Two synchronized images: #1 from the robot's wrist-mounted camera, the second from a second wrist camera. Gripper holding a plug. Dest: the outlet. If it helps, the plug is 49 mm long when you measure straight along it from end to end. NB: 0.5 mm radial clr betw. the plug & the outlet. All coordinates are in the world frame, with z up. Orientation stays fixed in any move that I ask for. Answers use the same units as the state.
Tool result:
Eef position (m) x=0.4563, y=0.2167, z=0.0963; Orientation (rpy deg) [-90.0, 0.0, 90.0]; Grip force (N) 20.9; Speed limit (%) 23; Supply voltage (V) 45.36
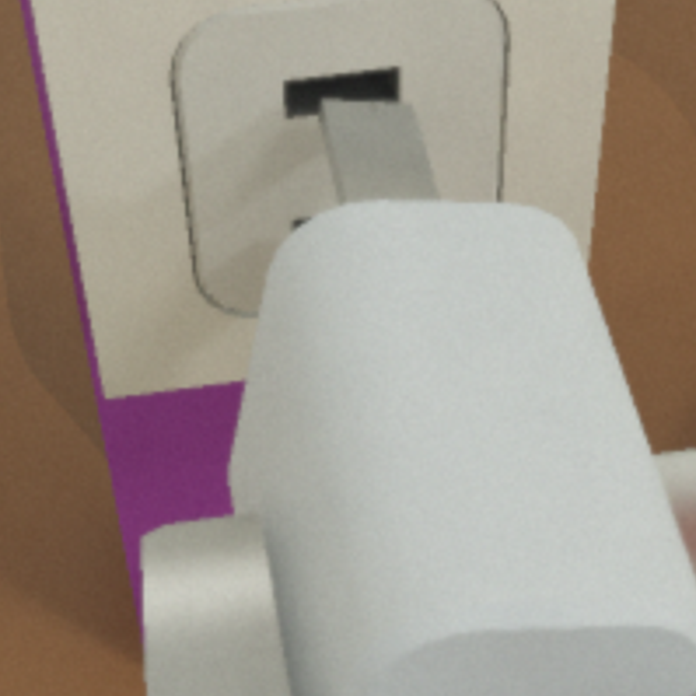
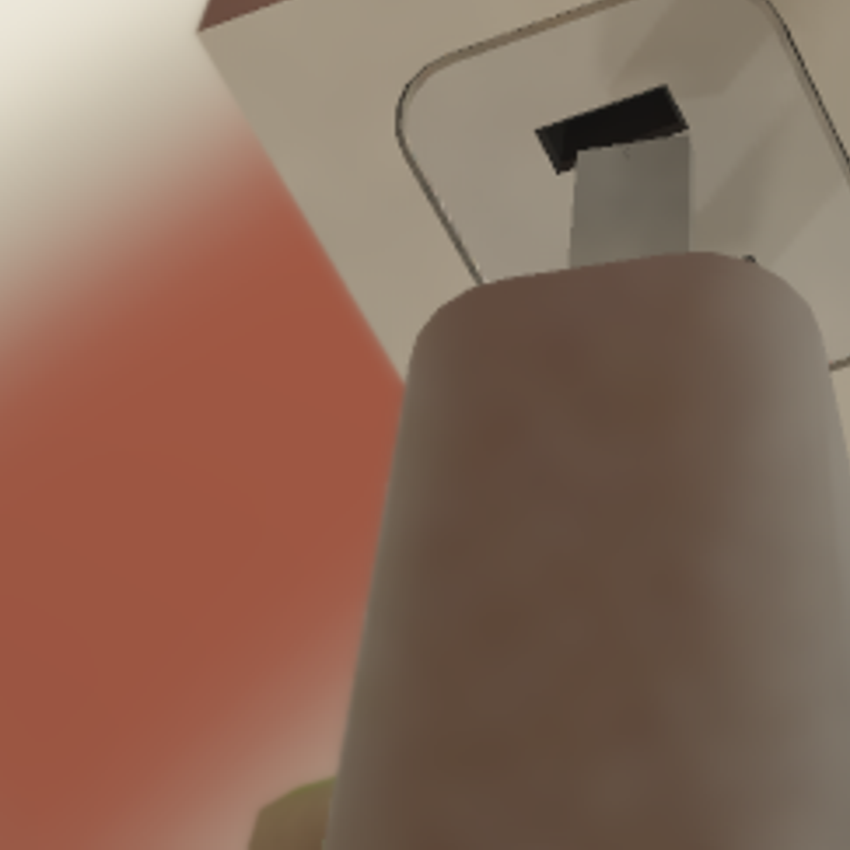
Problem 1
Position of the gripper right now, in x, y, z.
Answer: x=0.4563, y=0.2167, z=0.0963
